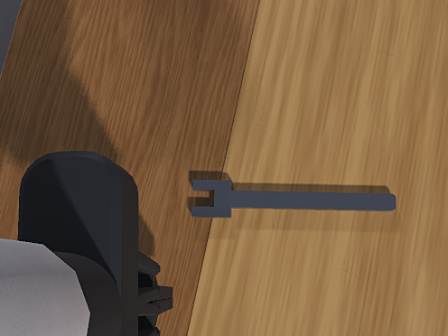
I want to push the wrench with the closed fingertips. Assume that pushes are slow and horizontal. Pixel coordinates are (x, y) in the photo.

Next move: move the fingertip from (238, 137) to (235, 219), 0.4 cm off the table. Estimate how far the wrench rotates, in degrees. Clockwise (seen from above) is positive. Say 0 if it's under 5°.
-24

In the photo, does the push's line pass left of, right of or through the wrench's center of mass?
Left of it

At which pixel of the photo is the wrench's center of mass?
(284, 200)

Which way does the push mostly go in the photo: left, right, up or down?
down
